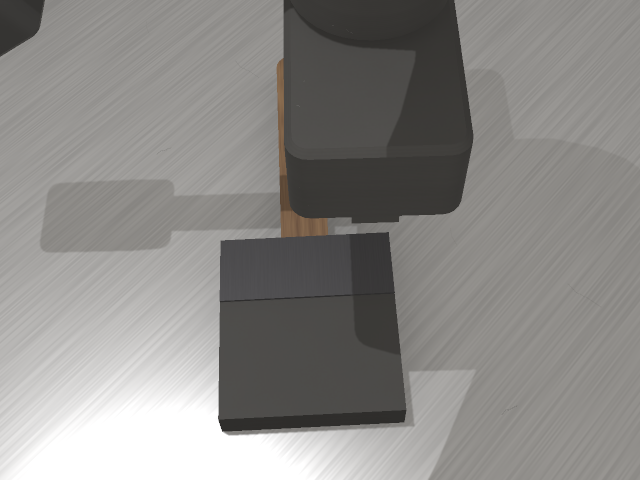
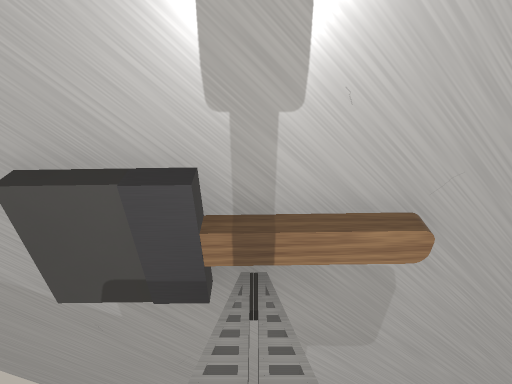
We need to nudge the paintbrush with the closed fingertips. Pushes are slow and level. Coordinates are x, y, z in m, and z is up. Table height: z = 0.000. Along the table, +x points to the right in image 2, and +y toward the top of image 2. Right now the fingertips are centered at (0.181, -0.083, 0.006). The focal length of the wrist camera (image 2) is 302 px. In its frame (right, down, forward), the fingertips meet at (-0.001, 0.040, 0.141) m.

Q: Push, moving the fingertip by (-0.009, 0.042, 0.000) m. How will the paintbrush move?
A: It slides, and turns counterclockwise by about 25° (seen from above).

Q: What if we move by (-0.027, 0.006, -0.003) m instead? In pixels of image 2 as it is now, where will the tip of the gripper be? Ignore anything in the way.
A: (196, 262)
